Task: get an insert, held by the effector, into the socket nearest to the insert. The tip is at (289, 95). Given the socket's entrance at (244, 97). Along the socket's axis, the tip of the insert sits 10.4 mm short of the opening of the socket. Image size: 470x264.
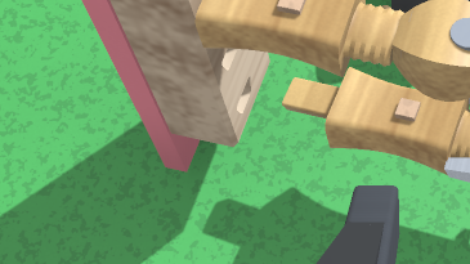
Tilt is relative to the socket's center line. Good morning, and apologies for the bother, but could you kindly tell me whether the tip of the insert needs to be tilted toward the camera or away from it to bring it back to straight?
Toward
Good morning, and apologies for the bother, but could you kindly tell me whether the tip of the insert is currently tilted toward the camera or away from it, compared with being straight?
Away
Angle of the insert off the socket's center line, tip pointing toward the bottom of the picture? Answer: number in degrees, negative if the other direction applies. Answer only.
-1
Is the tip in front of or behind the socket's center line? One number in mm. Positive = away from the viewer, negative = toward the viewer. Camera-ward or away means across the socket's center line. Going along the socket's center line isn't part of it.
3
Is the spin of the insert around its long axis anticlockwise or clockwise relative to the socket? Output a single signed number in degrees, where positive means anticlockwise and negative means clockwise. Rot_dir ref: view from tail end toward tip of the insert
-3
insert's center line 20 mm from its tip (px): (361, 112)
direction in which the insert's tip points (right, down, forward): [-0.96, -0.21, 0.18]
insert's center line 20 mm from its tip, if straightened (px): (363, 111)
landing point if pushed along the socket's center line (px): (251, 87)
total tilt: 5°
